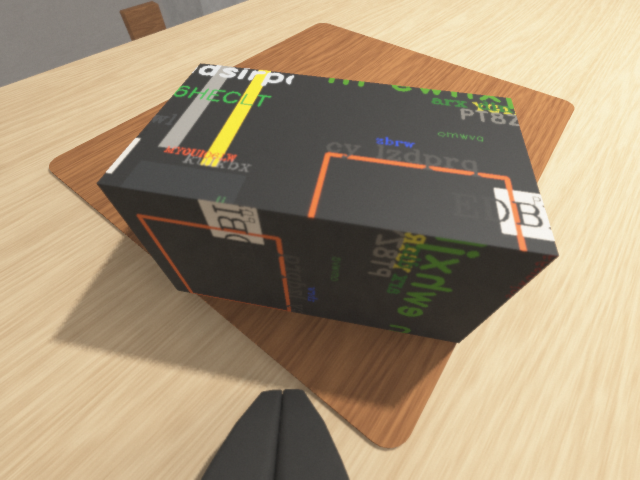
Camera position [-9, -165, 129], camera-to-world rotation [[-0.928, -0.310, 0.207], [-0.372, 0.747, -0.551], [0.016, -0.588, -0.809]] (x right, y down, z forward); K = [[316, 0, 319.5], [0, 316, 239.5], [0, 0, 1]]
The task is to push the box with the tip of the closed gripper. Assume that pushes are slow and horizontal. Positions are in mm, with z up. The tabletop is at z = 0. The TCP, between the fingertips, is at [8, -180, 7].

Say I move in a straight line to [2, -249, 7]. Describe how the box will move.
It slides, and turns counterclockwise by about 20° (seen from above).

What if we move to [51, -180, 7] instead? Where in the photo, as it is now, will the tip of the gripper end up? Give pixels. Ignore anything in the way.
[180, 349]
